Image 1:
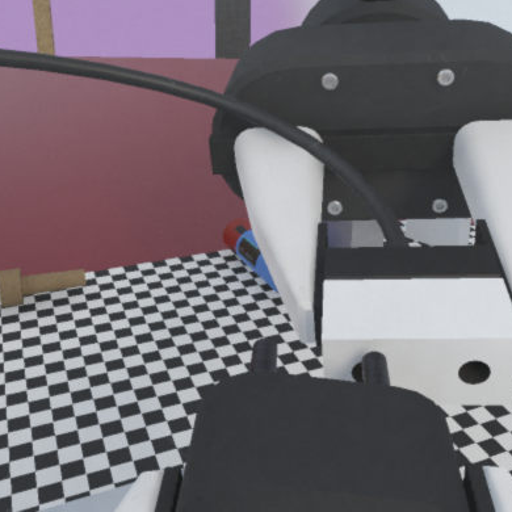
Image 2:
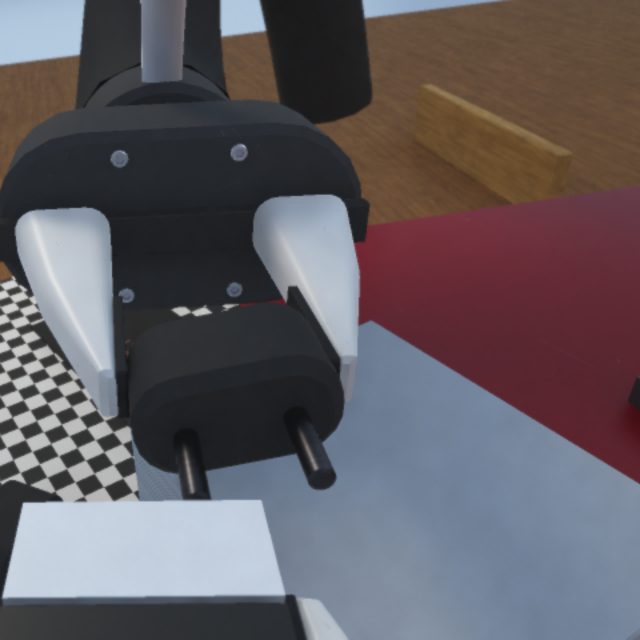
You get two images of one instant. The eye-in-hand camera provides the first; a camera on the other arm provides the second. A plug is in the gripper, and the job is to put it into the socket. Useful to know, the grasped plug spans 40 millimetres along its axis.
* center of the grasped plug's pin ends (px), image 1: [319, 353]
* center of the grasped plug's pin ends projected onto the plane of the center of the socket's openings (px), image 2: [263, 504]
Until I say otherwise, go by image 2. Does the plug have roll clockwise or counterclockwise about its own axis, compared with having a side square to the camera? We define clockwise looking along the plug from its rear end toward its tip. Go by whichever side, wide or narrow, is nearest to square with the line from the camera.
counterclockwise
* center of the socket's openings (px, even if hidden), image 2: [142, 542]
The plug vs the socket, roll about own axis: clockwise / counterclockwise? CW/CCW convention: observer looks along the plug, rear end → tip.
clockwise
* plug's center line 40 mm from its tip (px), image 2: [218, 353]
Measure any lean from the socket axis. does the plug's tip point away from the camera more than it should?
yes
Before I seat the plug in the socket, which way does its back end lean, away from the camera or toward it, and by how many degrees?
Toward the camera, by 4 degrees.
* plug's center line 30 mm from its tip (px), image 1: [323, 500]
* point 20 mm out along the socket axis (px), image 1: [434, 467]
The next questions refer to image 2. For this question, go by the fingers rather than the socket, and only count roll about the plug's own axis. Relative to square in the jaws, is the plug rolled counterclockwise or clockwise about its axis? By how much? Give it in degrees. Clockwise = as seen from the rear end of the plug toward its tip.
clockwise, 10°
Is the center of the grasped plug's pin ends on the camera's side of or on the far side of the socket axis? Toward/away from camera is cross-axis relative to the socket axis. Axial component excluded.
camera's side
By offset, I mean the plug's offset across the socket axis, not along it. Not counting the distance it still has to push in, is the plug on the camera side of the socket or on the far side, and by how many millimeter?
On the camera side, 4.8 mm.
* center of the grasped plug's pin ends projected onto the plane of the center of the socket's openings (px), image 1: [320, 343]
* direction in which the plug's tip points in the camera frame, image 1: [0.01, -0.41, 0.91]
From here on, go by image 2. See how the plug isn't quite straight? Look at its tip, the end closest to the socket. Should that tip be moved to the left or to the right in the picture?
Left
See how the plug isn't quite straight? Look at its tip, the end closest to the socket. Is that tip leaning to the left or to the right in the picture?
Right
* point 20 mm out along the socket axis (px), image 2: [141, 460]
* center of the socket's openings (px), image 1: [420, 372]
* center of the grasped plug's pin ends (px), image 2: [260, 493]
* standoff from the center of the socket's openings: 2.5 mm
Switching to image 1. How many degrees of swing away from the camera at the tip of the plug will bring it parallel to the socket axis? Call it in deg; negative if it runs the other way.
-3
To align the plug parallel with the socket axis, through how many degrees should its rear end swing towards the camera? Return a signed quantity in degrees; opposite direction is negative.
-3
